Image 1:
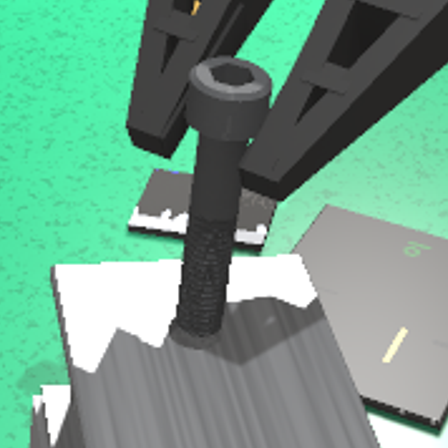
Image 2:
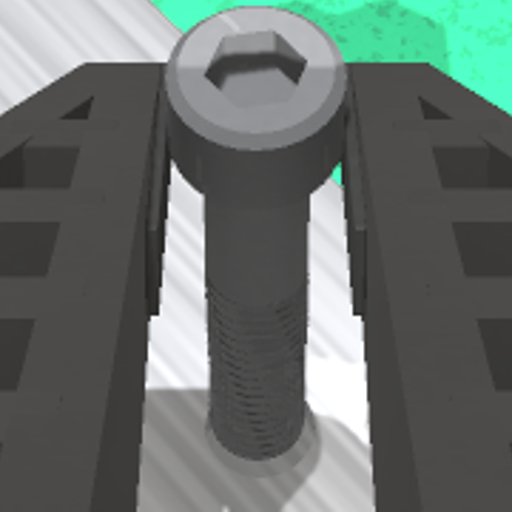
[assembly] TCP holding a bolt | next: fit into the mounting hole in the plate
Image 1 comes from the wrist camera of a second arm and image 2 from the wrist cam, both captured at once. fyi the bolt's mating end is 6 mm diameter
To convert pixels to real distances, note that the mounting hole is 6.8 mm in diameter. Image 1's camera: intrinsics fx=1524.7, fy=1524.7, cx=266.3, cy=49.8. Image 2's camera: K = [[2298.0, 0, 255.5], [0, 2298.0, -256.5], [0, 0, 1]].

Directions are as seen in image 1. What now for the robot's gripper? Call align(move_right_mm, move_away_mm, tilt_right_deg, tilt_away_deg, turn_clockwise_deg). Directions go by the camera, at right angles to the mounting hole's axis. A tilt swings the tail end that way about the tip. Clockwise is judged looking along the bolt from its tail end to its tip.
align(-0.2, -0.1, 0, 0, 0)
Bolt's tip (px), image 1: [198, 322]
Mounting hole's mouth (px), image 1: [195, 331]
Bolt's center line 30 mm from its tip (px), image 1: [227, 112]
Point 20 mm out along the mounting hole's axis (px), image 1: [213, 195]
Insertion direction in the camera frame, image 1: [-0.13, 0.87, 0.47]
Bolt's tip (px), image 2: [257, 418]
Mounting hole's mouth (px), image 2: [260, 426]
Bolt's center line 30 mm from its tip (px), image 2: [256, 125]
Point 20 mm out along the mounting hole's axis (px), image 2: [260, 244]
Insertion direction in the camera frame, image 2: [0.00, 0.72, 0.70]
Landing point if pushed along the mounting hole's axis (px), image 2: [257, 429]
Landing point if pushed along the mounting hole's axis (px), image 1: [197, 330]
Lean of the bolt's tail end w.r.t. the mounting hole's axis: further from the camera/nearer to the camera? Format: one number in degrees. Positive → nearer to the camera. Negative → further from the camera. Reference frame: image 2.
0
